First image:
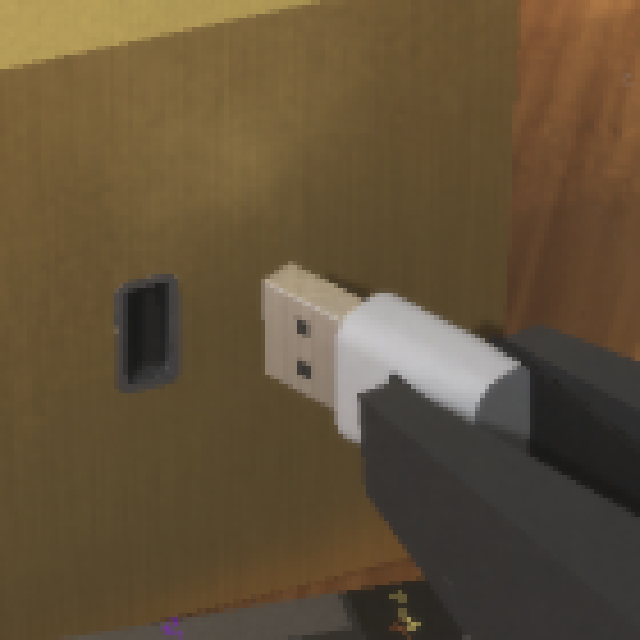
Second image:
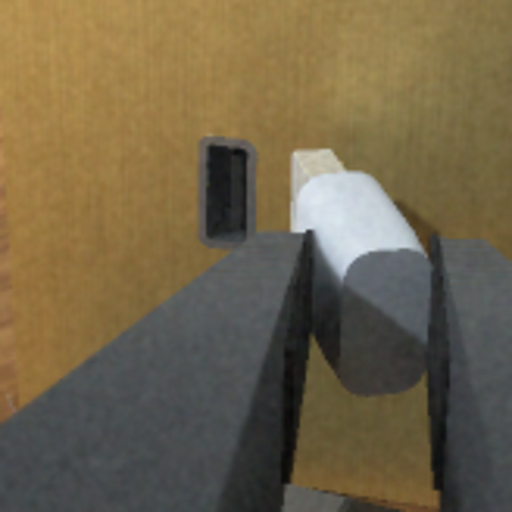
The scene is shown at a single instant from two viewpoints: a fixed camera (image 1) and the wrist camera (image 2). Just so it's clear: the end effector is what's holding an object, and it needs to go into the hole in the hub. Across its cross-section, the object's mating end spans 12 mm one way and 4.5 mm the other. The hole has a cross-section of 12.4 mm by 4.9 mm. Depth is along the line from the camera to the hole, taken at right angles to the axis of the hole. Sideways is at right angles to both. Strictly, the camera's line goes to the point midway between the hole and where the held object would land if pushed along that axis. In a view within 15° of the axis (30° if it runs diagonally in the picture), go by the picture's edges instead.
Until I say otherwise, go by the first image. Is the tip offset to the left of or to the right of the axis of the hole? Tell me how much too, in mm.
Right, 12.4 mm
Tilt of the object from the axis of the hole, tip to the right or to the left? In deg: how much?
Left, 24.6 degrees
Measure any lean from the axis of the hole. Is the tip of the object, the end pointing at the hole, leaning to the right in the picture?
No
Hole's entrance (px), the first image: (147, 333)
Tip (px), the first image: (277, 317)
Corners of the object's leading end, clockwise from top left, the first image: (261, 279), (290, 260), (292, 354), (263, 374)
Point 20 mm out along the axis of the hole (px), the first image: (215, 446)
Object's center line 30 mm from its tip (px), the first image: (496, 433)
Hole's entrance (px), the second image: (226, 194)
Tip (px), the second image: (310, 199)
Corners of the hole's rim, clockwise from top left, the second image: (206, 143), (247, 148), (246, 243), (206, 238)
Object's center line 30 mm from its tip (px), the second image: (383, 319)
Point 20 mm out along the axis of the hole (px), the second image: (175, 268)
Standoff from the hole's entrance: 7.3 mm
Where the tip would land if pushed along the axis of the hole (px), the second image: (324, 174)
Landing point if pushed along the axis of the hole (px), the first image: (251, 277)
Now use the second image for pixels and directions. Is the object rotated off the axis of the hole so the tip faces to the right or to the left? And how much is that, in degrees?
Left, 26.2 degrees
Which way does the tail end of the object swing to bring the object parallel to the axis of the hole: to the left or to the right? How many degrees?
Left, 26.2 degrees
